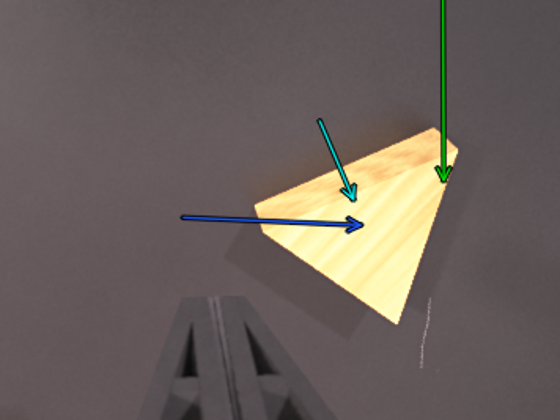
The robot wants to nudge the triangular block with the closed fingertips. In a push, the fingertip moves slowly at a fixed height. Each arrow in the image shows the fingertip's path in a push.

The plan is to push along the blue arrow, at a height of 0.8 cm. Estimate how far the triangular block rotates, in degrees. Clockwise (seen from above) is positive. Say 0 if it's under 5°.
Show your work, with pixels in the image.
The push goes from (182, 217) to (360, 225).
In the image, it goes mostly right.
The center of mass is at (363, 224).
The push's line passes through the center of mass.
Pushing right, through the center of mass, slides it with almost no turn.
Answer: 0
